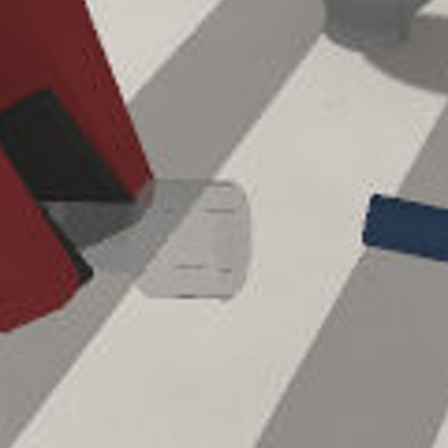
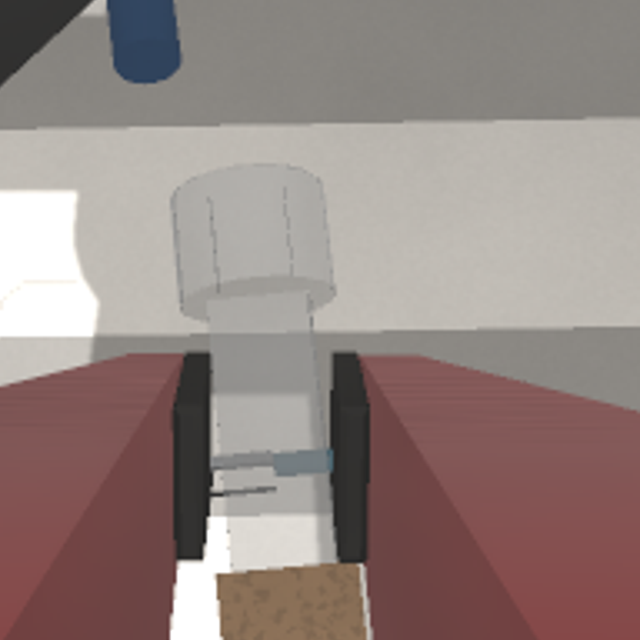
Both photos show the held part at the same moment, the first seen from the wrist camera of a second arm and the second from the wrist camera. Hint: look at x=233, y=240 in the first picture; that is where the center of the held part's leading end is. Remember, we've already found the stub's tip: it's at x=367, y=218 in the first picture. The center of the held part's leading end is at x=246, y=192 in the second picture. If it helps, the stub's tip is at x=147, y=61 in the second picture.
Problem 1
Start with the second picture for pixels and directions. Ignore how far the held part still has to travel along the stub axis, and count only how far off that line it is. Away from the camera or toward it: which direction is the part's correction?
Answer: Toward the camera.
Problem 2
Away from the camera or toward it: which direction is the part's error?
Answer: Away from the camera.
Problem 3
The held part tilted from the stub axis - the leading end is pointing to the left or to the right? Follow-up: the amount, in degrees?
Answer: 2 degrees right
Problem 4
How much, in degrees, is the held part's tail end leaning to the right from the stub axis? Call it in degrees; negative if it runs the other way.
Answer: -2
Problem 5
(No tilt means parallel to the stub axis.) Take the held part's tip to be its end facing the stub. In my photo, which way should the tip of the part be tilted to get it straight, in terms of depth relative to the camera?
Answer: Away from the camera
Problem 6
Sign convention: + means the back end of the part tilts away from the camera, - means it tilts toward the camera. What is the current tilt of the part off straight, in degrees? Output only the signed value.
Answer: +14
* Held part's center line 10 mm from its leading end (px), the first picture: x=136, y=237
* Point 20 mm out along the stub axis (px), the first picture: x=171, y=176
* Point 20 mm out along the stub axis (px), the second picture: x=175, y=286
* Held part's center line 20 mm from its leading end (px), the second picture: x=273, y=458
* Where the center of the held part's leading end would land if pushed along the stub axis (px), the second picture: x=227, y=65
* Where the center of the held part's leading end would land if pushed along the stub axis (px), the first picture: x=353, y=267
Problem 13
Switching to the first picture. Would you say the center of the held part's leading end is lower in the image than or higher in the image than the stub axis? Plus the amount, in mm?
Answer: 4.8 mm lower
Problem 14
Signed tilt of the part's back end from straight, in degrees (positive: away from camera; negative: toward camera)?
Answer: +10°
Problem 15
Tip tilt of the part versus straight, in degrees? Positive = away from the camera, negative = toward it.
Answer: -10°
